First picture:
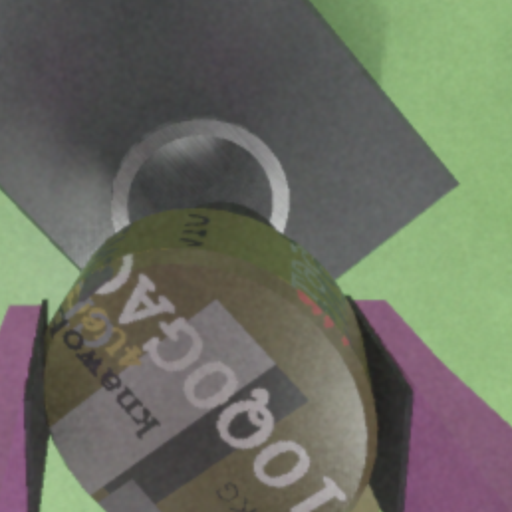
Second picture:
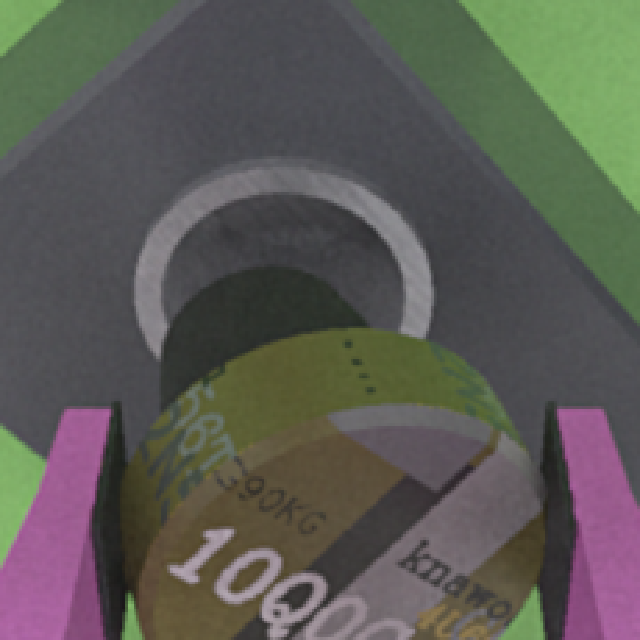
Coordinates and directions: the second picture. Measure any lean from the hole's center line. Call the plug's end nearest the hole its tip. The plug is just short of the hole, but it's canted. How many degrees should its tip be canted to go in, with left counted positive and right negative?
-15.8°
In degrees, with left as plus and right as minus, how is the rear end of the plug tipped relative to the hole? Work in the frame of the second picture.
-15.8°
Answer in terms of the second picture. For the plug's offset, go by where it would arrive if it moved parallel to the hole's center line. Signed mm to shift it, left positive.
-2.1 mm
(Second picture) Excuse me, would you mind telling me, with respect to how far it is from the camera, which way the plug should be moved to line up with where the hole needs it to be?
Farther from the camera
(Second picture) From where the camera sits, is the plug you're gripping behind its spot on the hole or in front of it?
In front
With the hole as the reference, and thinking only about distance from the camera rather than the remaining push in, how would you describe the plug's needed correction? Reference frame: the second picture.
Further from the camera
